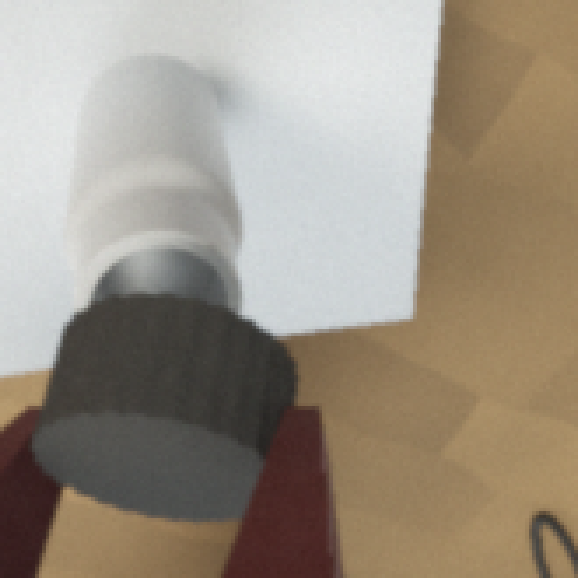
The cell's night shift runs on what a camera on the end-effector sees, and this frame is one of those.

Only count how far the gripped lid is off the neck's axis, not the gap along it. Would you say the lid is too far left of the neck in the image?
No
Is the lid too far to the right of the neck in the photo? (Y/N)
Y
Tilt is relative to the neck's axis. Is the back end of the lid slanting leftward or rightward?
It slants leftward.
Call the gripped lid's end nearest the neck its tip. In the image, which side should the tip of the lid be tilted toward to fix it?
Left
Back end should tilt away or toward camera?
toward
